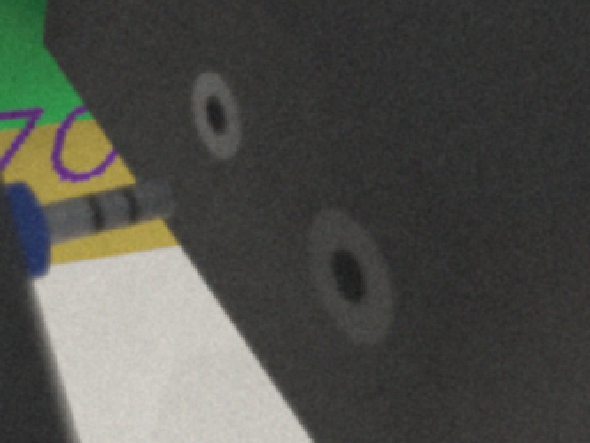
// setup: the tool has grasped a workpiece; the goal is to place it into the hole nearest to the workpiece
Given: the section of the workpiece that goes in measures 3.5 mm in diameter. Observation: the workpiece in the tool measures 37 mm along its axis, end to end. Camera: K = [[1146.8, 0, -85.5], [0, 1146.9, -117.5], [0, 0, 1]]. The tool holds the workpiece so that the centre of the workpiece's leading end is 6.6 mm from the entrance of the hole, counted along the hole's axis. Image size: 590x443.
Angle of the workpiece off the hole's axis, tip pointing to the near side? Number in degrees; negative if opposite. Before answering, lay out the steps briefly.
If it were straight, the workpiece would be seen about 64° from end-on
It's seen about 61° from end-on
Its rear end leans 64 - 61 = 3° to the near side, so its tip points to the far side
So: -3
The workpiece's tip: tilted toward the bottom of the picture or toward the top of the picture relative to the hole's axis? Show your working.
Tip at (169, 195)
10 mm back along its center line: (71, 218)
If it were straight, that would be at (68, 216)
The difference has a component of 3.2 px toward the bottom of the picture
At about 11.94 px/mm, that's 3.2 / 11.94 = 0.3 mm
Its rear end leans asin(0.3 / 10) = 2° that way, so its tip points toward the top of the picture
So: up
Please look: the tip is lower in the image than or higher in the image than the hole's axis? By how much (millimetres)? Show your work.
Tip at (169, 195), hole at (216, 115)
Gap along the axis ≈ 6.6 mm
Pushed straight in, it lands at (233, 182)
Its miss has a component of 69.8 px toward the bottom of the picture
Scale that way ≈ 11.22 px/mm
Offset = 69.8 / 11.22 = 6.2 mm
So: 6.2 mm lower
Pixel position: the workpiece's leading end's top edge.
(166, 181)
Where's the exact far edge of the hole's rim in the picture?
(206, 117)
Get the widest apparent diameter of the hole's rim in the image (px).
41
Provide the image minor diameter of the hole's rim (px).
19
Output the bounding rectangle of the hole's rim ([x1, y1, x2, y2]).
[205, 95, 227, 135]
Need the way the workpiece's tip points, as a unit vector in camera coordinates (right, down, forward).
[0.94, -0.12, 0.33]
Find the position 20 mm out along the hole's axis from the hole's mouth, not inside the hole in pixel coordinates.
(17, 151)
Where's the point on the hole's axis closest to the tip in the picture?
(153, 126)
